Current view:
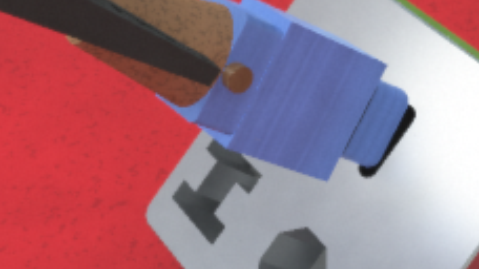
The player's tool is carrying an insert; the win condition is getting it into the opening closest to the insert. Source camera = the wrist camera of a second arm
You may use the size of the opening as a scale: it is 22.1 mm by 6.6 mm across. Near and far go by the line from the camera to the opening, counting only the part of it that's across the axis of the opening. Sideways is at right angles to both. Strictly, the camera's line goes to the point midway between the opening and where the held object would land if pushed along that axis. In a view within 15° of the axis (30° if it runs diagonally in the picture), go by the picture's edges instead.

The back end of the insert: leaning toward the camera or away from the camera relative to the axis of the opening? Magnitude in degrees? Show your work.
If it were straight, the insert would be seen about 39° from end-on
It's seen about 43° from end-on
Its back end leans 43 - 39 = 4° away from the camera, so its leading end points toward the camera
Final answer: away, 4°
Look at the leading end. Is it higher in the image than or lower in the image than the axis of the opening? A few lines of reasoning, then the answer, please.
Leading end at [386, 128], opening at [386, 141]
Gap along the axis ≈ 2.8 mm
Pushed straight in, it lands at [392, 132]
Its miss has a component of 10.3 px up in the image
Scale that way ≈ 3.95 px/mm
Offset = 10.3 / 3.95 = 2.6 mm
Final answer: higher
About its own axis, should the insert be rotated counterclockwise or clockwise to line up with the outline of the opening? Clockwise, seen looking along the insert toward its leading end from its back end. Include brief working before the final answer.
Across its leading end, its midline runs from [367, 164] to [404, 93]
Matched to the opening, that would run from [365, 162] to [407, 95]
So it's rolled about 6° counterclockwise
Final answer: clockwise
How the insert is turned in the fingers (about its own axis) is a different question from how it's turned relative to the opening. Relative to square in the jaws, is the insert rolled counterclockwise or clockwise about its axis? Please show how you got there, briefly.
Across its leading end, its midline runs from [367, 164] to [404, 93]
Square in the fingers, that would run from [365, 162] to [407, 95]
So it's rolled about 7° counterclockwise
Final answer: counterclockwise
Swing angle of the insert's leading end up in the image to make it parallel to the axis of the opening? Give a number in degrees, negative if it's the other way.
-5
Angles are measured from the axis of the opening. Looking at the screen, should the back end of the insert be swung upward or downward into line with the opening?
upward
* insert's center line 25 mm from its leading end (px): [319, 102]
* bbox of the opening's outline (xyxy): [358, 104, 415, 177]
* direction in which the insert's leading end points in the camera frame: [0.68, 0.30, 0.66]
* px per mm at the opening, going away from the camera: 3.1
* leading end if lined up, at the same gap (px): [380, 137]
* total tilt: 6°
